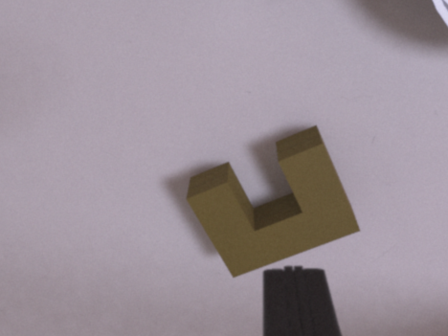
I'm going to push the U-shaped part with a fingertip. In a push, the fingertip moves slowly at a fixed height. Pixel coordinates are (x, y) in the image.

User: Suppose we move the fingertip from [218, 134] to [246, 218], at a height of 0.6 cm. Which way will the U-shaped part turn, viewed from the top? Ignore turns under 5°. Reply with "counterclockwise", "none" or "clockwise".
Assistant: counterclockwise

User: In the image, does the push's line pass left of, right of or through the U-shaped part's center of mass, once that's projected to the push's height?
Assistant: Left of it
